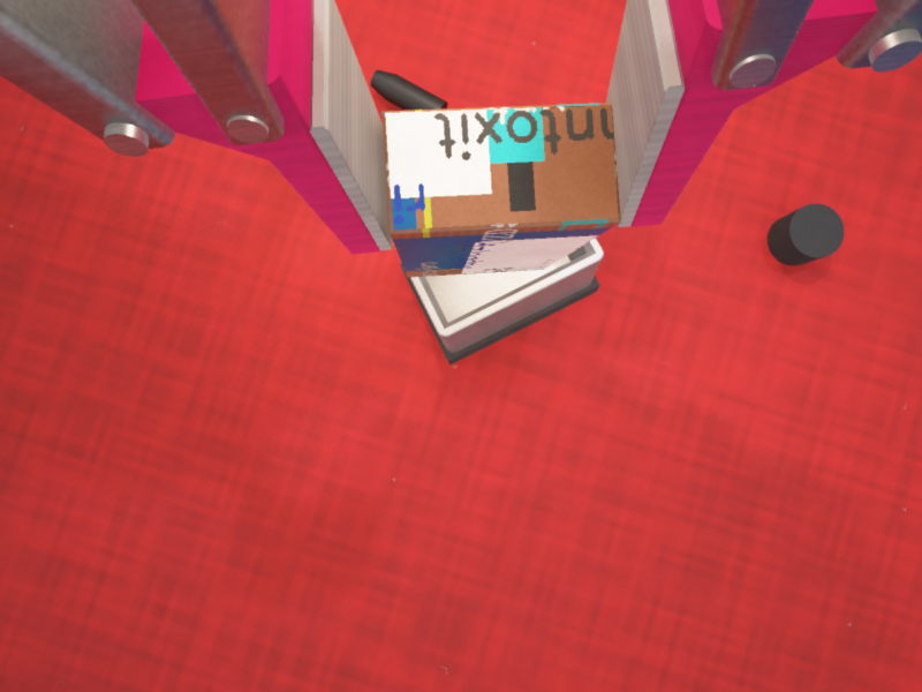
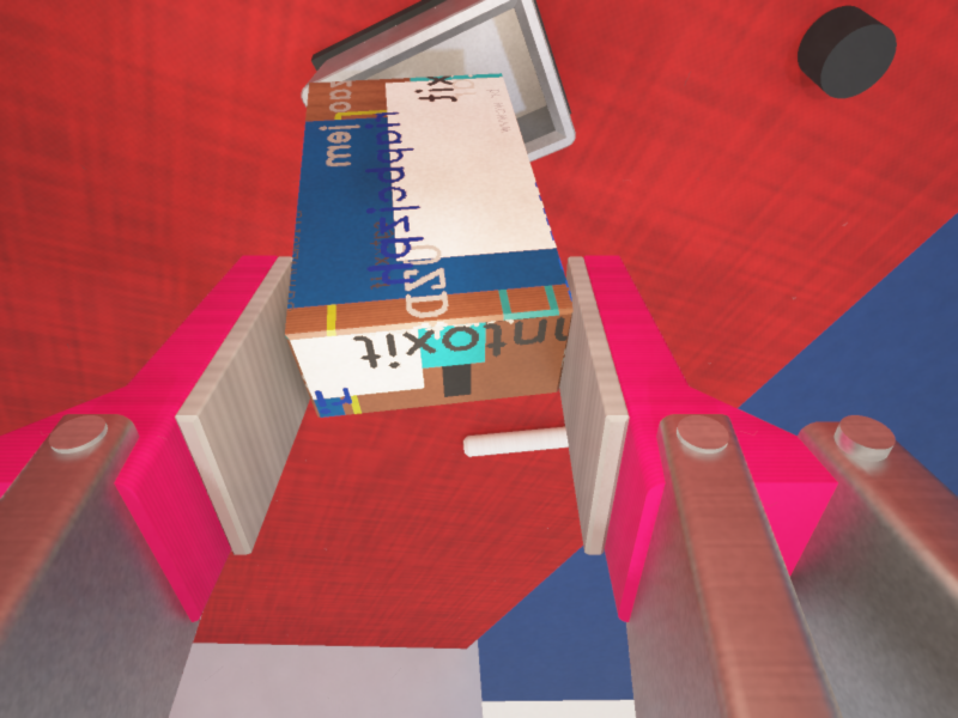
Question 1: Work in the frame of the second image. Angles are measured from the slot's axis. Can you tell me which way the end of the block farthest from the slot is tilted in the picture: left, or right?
Right
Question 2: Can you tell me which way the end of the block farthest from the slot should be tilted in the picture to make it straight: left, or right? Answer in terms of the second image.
Left
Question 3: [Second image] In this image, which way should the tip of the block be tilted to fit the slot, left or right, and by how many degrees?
Right, 10 degrees
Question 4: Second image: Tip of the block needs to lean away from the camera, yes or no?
Yes
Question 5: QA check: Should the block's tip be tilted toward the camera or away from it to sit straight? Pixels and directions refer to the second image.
The tip should be tilted 11° away from the camera.
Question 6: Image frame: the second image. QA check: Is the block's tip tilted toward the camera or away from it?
The tip is tilted 11° toward the camera.
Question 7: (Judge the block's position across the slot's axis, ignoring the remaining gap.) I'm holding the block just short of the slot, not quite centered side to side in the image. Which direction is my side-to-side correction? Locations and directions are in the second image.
Rightward.
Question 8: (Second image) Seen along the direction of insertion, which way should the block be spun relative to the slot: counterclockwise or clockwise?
It should be spun counterclockwise.
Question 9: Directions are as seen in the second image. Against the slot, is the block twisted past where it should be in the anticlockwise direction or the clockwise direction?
clockwise
